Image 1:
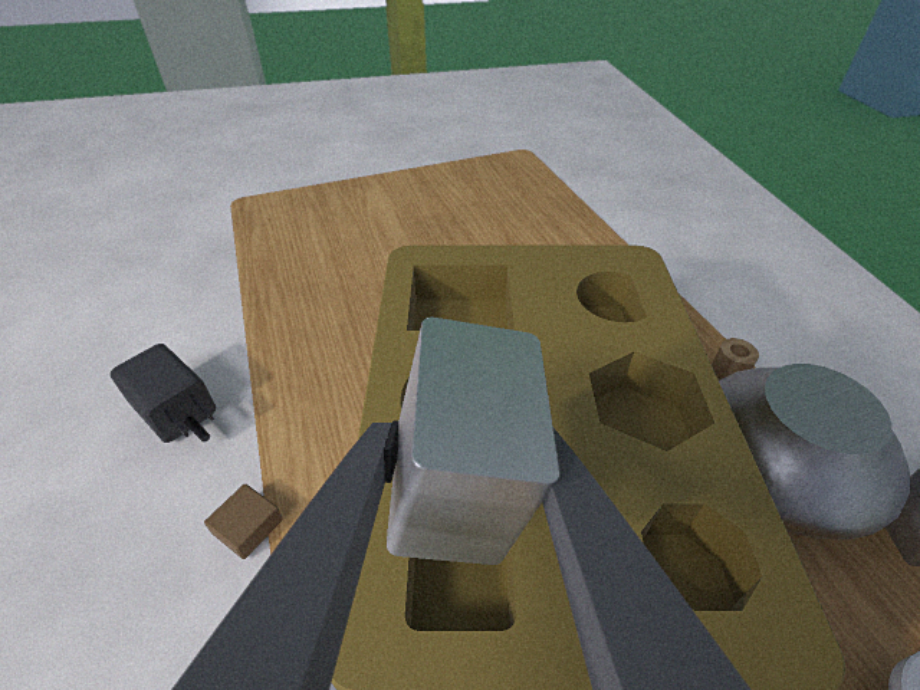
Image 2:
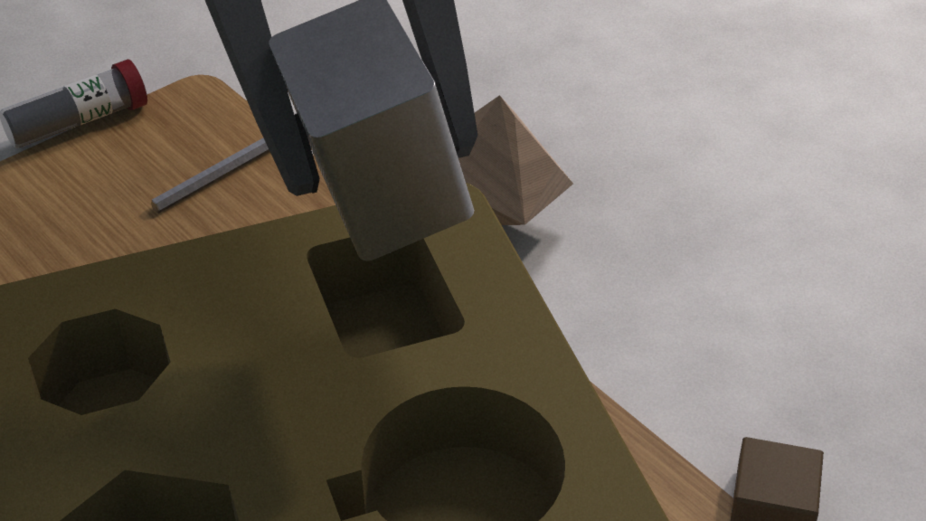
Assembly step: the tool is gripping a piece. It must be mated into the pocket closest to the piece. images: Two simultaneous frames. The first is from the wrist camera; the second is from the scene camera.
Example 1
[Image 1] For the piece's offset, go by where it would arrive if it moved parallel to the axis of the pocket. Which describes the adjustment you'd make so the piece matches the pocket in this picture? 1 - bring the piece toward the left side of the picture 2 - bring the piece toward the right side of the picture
2
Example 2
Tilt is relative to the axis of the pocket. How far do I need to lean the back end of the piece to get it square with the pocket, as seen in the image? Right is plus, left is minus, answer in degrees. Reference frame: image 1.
-13°
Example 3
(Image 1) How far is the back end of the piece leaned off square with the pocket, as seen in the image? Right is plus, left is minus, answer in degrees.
13°
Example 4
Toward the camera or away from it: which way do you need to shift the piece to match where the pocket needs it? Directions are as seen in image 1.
Toward
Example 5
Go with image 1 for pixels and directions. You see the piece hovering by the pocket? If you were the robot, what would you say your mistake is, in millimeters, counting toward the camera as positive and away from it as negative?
-3.2 mm
